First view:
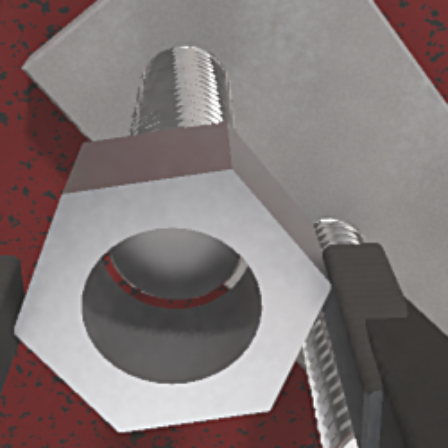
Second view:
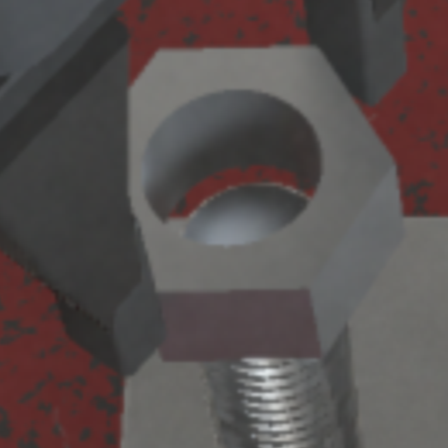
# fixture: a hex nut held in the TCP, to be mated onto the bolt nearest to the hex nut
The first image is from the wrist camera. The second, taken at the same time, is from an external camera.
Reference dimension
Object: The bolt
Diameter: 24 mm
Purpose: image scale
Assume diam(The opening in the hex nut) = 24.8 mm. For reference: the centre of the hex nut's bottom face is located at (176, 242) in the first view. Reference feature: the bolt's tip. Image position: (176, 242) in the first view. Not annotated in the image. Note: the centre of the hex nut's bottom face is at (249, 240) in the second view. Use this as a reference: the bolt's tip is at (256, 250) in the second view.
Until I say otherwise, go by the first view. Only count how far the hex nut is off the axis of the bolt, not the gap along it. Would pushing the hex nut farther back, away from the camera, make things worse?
No
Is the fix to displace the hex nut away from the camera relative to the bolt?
Yes
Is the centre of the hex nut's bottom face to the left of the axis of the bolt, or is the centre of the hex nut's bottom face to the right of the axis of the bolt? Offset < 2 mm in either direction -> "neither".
neither
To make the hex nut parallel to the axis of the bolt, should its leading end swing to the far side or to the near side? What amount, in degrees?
Near side, 2°
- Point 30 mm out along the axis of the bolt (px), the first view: (170, 355)
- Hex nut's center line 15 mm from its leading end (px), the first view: (173, 289)
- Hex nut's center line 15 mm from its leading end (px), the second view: (236, 186)
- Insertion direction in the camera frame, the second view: [0.00, 0.51, 0.86]
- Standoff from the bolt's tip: 2 mm
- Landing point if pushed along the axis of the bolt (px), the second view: (250, 246)
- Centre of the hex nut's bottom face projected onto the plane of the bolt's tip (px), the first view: (176, 237)
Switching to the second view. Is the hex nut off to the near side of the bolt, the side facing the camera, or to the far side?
far
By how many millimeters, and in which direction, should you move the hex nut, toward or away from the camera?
1 mm toward the camera
